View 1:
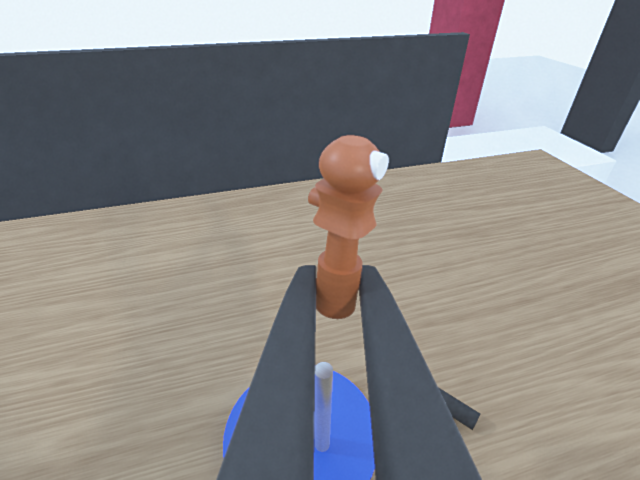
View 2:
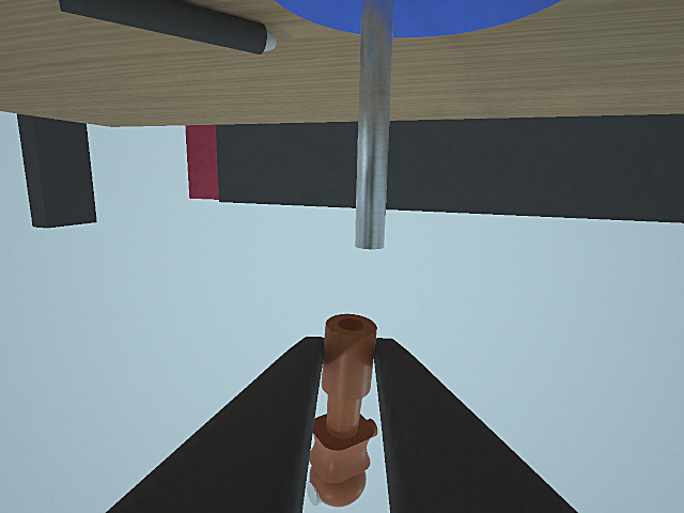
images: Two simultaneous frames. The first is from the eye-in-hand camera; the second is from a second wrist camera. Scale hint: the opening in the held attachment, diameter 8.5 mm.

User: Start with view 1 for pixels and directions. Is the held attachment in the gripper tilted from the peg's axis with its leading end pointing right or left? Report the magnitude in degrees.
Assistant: 3° left

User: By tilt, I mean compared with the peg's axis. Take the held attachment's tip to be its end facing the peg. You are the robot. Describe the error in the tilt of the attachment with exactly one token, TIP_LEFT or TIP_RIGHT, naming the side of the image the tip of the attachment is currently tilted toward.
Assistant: TIP_LEFT

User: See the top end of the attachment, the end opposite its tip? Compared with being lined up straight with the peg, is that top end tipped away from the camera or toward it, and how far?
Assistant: Away from the camera, 4 degrees.

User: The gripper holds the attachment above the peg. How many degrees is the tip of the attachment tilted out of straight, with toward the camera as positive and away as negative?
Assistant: +4°

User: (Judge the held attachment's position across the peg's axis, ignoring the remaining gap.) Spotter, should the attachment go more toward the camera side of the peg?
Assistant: Yes

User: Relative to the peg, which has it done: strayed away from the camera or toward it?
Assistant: away
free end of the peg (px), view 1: [323, 370]
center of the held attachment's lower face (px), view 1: [335, 304]
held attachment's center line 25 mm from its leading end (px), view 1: [341, 253]
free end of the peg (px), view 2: [369, 246]
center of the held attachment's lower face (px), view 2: [351, 324]
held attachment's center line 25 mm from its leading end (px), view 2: [345, 393]
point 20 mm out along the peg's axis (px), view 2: [367, 317]
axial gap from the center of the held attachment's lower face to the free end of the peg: 26.7 mm
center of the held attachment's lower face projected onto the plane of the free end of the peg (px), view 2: [353, 239]
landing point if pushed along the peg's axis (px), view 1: [333, 346]
